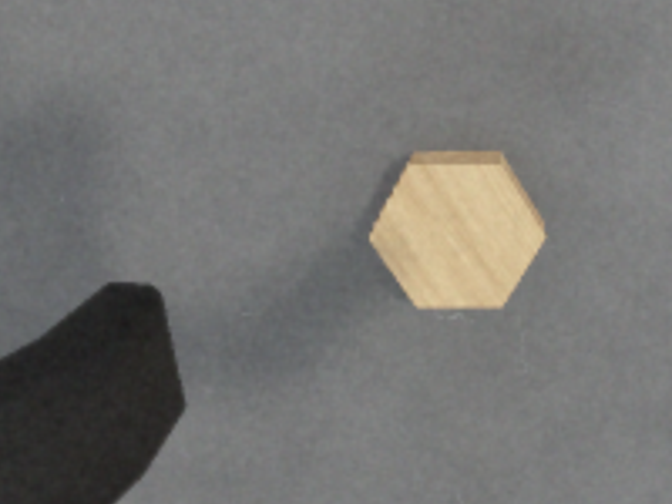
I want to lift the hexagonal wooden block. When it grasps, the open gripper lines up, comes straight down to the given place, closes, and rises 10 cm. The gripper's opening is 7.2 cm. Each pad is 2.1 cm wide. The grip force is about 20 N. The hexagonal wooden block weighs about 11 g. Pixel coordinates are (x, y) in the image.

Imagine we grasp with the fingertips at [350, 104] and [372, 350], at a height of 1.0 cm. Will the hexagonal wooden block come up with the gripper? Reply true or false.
false
